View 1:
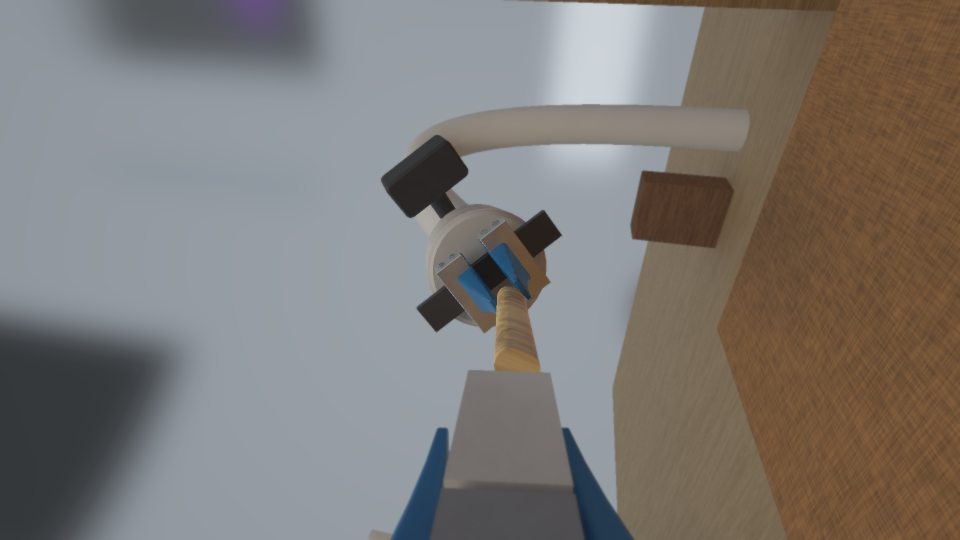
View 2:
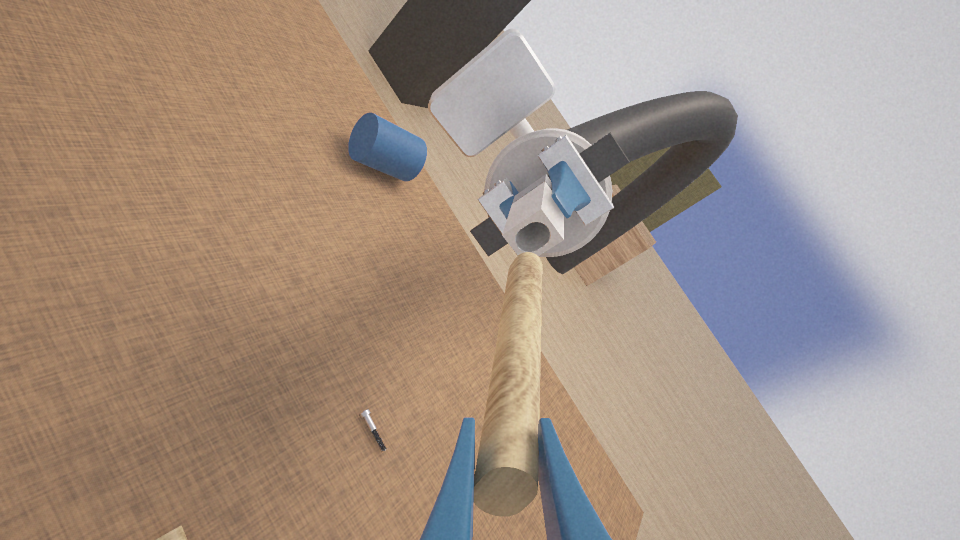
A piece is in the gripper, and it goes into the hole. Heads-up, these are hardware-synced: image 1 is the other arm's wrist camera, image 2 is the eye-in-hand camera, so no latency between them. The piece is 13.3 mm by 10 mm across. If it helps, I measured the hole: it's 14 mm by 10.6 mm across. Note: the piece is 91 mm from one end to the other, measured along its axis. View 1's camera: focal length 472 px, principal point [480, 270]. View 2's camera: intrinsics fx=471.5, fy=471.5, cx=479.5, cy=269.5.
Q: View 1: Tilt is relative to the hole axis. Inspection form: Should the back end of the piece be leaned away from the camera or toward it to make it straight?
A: The back end should be leaned 2° toward the camera.
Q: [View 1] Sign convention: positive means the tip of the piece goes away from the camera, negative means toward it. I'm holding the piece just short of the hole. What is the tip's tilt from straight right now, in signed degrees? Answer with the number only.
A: -2
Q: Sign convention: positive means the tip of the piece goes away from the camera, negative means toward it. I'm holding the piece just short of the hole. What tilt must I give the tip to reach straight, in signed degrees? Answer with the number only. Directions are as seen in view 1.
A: 2
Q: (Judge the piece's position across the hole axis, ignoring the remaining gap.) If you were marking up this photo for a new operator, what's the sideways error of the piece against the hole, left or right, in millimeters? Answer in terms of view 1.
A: Right, 2 mm
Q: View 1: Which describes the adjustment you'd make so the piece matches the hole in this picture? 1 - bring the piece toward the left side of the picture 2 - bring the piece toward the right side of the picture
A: 1
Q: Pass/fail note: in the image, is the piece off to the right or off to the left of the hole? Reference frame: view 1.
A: Off to the right
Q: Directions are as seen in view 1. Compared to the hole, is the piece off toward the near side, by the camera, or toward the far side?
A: Toward the far side, 1 mm.
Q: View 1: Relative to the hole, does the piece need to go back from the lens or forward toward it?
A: Forward toward the lens, 1 mm.
